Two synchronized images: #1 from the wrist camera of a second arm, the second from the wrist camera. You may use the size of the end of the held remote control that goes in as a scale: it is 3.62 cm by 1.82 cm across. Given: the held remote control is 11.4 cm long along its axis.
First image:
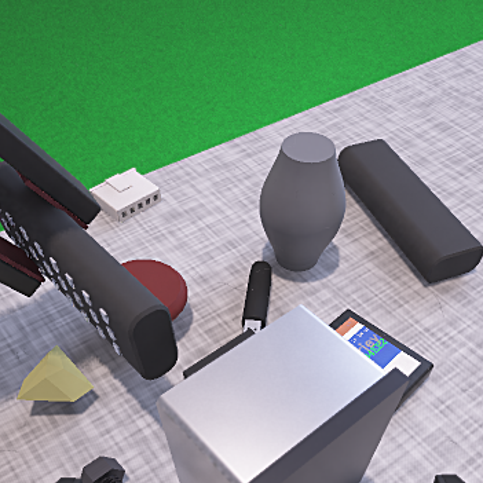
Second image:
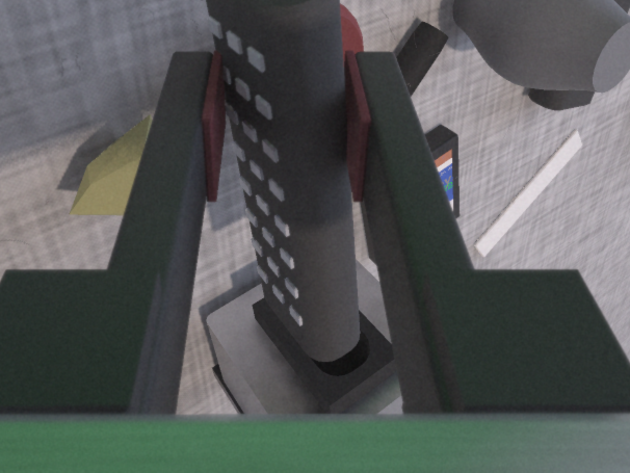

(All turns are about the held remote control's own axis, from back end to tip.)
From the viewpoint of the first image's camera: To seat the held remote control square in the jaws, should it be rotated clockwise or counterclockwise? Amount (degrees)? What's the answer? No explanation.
Counterclockwise, 32°
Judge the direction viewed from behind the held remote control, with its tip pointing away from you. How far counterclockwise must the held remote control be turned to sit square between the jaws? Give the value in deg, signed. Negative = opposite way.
-32
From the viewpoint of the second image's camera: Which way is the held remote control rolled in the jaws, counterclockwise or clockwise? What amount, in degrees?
Counterclockwise, 32°
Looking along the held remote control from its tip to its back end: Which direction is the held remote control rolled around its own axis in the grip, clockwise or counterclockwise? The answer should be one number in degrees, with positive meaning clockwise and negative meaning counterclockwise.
32
